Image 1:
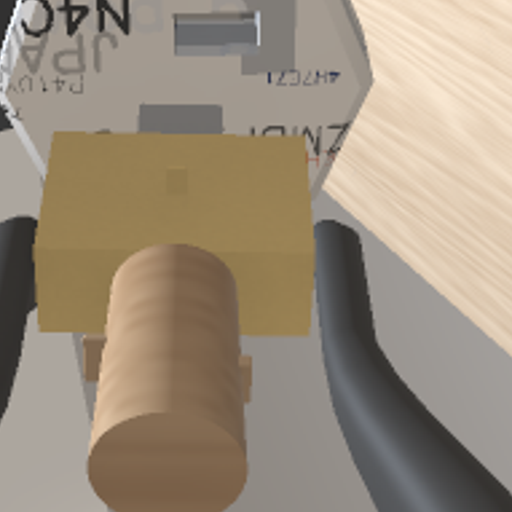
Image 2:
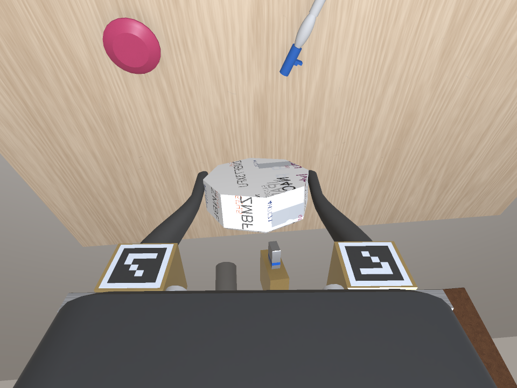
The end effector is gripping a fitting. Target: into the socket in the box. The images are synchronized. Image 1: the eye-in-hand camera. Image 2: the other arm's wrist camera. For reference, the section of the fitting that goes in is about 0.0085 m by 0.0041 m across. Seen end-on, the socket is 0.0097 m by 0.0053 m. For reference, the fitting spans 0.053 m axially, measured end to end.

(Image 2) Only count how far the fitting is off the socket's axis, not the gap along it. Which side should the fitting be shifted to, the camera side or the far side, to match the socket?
The far side, 4 mm.
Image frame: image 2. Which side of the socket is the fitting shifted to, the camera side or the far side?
The camera side, 4 mm.
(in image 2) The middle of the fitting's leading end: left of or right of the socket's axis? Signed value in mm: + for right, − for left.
1
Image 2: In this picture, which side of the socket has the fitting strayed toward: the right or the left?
It has strayed toward the right.
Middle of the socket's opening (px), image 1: (216, 34)
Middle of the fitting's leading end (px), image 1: (181, 121)
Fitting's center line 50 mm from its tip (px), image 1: (168, 446)
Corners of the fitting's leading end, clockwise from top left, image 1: (141, 103), (220, 105), (220, 138), (142, 137)
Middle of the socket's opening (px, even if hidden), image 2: (272, 202)
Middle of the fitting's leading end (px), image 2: (274, 245)
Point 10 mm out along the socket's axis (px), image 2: (272, 221)
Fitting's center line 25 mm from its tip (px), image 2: (273, 286)
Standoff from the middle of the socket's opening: 22 mm
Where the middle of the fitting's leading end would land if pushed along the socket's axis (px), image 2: (273, 206)
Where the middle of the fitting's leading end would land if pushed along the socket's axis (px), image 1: (183, 34)
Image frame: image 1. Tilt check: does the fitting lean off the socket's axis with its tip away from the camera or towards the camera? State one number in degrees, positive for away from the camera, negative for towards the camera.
-3
